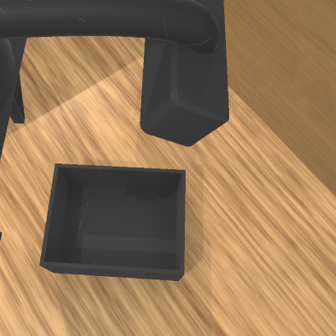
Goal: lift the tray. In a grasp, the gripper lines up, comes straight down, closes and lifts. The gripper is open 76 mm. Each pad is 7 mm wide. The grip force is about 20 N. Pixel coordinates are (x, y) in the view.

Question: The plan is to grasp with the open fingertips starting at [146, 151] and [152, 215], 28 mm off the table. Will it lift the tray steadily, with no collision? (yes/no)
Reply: yes
